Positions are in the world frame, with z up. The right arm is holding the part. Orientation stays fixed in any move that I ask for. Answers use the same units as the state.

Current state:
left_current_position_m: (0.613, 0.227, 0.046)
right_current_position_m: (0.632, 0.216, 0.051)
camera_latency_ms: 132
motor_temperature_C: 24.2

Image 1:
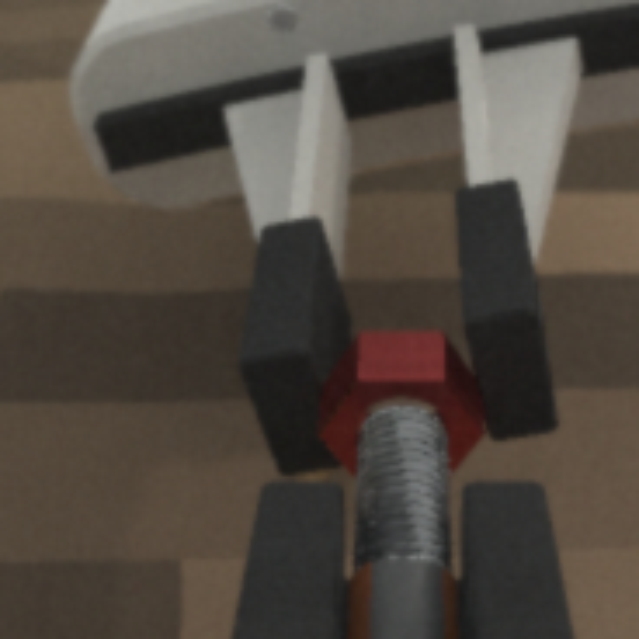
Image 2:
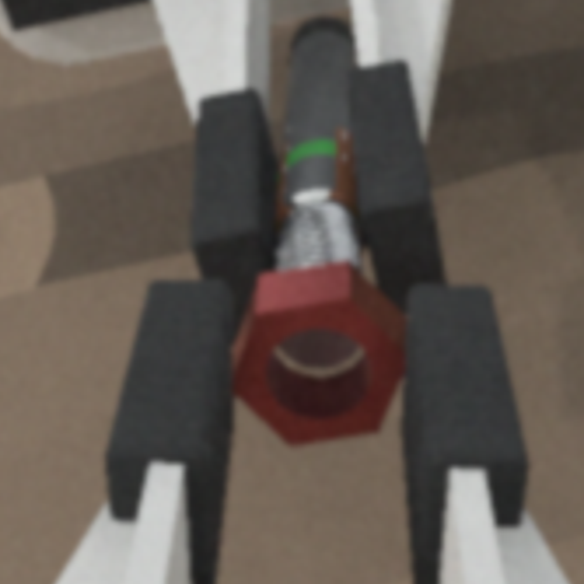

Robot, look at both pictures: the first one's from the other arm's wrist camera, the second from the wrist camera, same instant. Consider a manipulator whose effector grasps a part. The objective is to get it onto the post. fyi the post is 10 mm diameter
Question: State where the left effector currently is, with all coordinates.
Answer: (0.613, 0.227, 0.046)
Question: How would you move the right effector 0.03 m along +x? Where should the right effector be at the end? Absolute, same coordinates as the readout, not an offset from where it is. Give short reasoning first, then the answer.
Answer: Now at (0.632, 0.216, 0.051)
Move by (0.030, 0.000, 0.000)
x: 0.632 + 0.030 = 0.662
y: 0.216 + 0.000 = 0.216
z: 0.051 + 0.000 = 0.051
Answer: (0.662, 0.216, 0.051)
